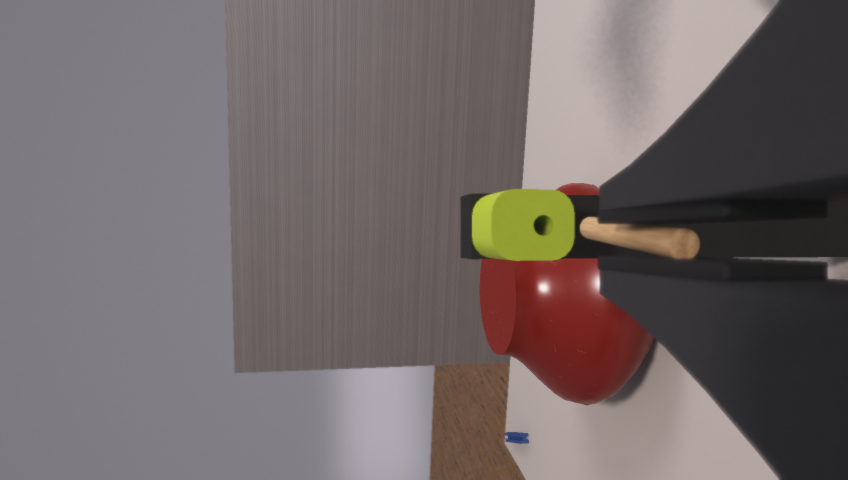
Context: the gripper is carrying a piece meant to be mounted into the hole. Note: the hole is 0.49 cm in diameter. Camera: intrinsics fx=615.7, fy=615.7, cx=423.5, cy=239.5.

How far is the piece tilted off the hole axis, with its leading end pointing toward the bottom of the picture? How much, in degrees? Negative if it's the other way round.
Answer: -4.2
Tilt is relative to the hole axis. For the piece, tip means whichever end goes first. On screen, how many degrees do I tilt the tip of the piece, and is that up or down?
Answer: 4.2°, down
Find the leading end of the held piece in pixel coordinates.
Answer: (590, 227)
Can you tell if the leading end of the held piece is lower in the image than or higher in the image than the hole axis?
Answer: Lower
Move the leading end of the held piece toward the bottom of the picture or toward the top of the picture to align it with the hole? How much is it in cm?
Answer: 0.11 cm up
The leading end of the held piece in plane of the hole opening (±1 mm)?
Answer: No
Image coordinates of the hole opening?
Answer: (543, 225)
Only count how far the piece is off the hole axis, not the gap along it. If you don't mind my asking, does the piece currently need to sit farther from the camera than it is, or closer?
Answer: closer
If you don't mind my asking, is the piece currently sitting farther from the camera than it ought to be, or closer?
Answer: farther
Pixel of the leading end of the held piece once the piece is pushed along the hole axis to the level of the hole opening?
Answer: (549, 229)
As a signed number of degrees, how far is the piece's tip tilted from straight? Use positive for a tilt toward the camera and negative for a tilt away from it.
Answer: -7.2°
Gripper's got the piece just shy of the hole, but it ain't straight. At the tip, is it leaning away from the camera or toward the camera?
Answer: Away
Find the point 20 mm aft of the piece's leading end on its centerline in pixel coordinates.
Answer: (629, 234)
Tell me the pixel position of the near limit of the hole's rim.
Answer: (533, 225)
